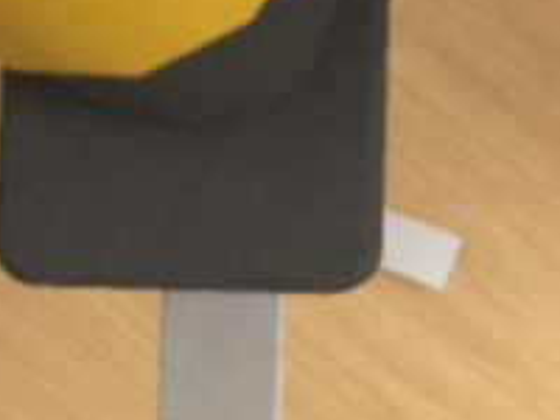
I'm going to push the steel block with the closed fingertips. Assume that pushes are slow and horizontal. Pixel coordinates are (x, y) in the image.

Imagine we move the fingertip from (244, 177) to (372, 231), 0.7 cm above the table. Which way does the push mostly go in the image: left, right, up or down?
right

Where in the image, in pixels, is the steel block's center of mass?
(406, 246)

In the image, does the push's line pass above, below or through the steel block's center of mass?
Through it

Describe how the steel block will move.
It slides along with almost no turn.
